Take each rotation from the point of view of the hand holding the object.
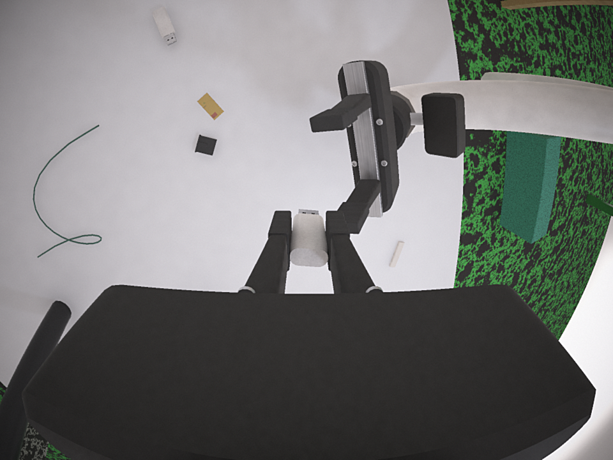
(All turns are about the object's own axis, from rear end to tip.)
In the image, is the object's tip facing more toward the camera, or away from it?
Away
